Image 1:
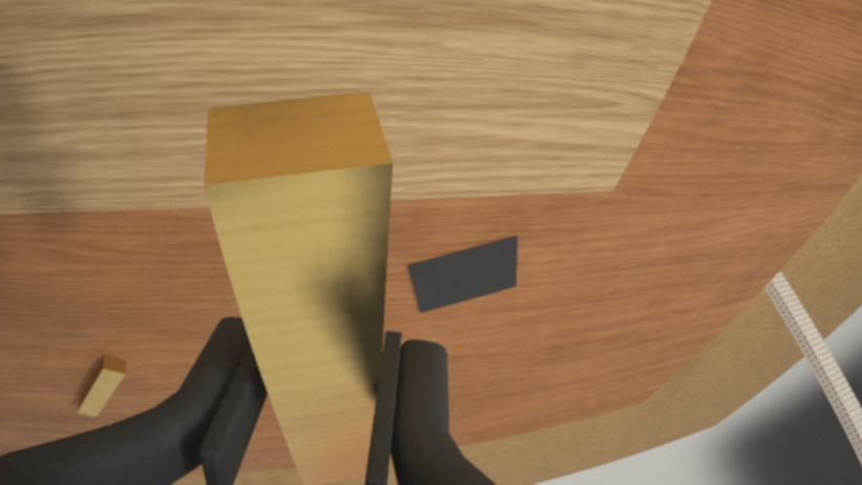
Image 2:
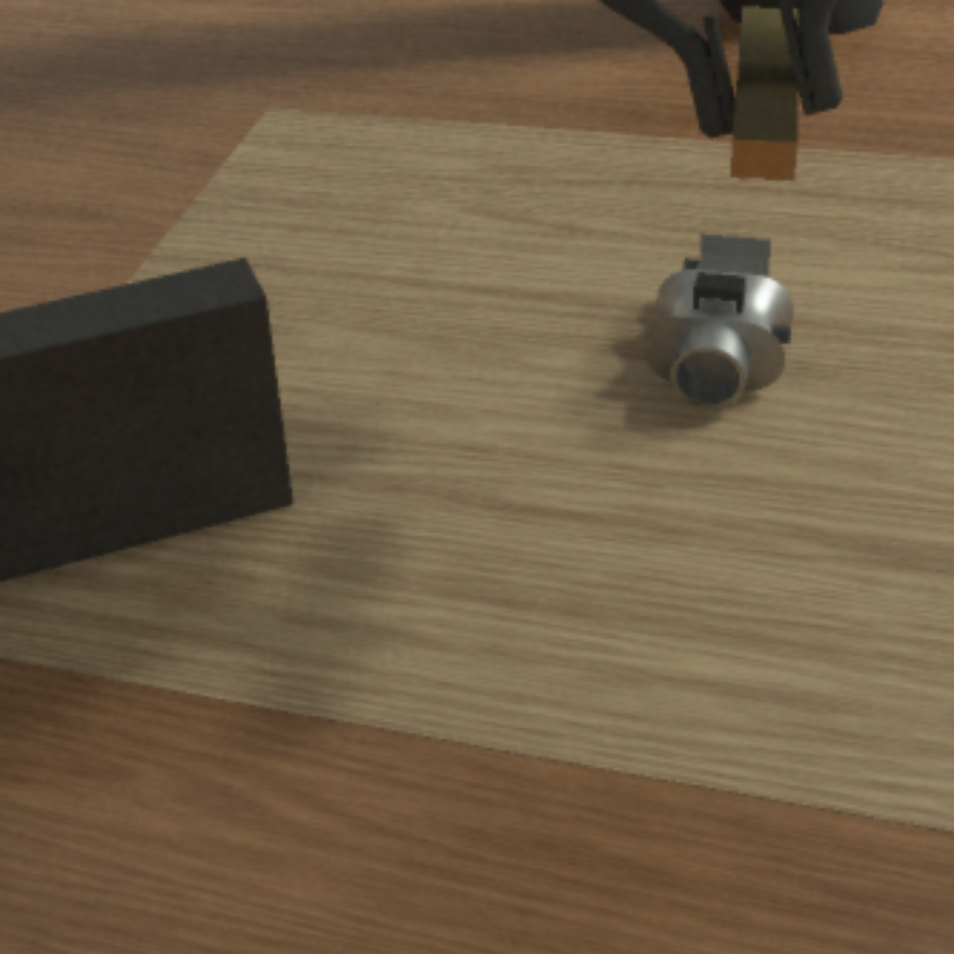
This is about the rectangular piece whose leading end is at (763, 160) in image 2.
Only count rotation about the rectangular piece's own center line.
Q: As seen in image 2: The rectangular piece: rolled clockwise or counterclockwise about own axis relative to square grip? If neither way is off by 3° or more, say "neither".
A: clockwise
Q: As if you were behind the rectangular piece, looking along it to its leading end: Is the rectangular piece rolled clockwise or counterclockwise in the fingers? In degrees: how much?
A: counterclockwise, 18°
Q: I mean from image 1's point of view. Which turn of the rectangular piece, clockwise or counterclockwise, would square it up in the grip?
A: clockwise
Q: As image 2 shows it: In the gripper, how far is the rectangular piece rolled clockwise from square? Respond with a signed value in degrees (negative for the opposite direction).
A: 18
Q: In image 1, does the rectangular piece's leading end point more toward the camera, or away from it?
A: away
